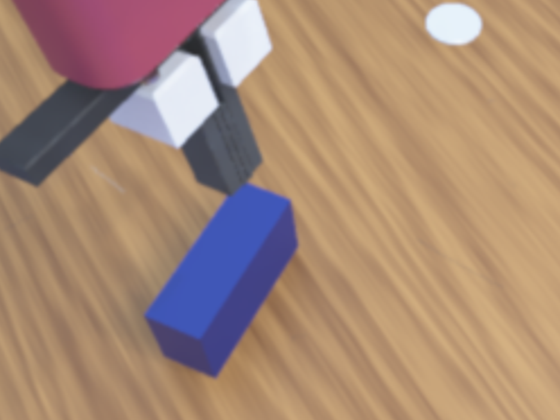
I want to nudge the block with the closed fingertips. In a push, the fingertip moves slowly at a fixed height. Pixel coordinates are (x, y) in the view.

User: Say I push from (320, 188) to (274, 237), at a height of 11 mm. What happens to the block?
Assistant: It slides along with almost no turn.
